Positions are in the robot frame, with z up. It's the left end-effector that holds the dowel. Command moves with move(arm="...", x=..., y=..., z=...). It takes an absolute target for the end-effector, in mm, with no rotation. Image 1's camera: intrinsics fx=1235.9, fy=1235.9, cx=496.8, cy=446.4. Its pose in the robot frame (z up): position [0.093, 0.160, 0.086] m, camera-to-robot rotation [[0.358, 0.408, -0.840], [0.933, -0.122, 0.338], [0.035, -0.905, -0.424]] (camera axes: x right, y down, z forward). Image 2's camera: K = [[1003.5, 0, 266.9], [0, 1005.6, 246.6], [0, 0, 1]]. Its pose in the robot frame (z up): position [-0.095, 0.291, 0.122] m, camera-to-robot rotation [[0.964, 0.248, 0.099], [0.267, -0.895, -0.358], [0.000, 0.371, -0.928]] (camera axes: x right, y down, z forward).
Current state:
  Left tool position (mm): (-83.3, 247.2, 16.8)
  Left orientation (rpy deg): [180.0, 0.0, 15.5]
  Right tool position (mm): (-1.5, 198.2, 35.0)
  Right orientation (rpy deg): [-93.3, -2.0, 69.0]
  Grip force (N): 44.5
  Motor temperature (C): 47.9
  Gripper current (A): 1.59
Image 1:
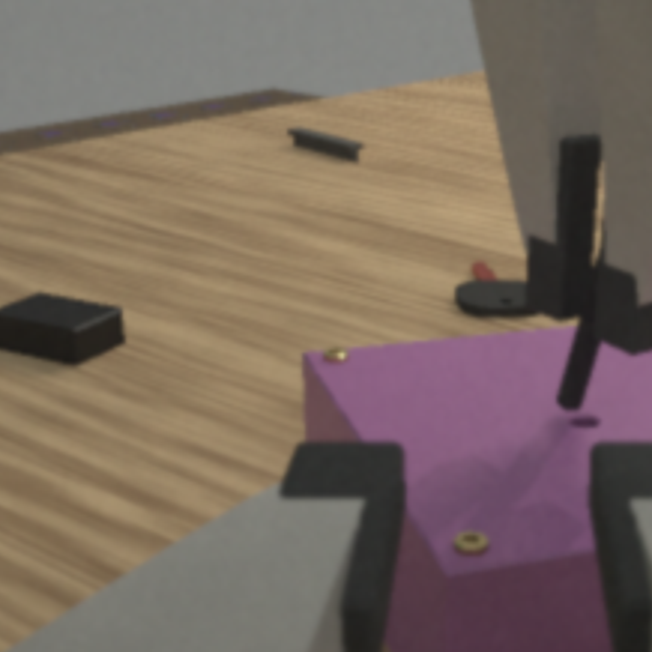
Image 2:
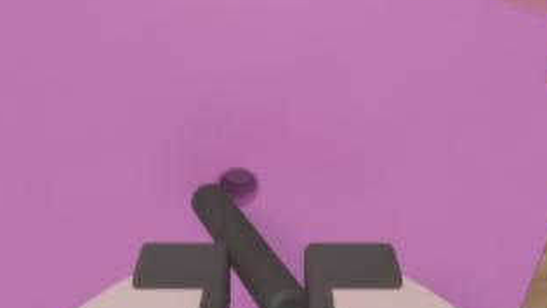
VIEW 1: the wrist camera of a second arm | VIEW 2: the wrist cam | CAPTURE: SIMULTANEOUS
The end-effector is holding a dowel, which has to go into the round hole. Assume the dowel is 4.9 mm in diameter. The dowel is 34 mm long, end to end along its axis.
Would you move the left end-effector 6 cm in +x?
move(arm="left", x=-23.3, y=247.2, z=16.8)
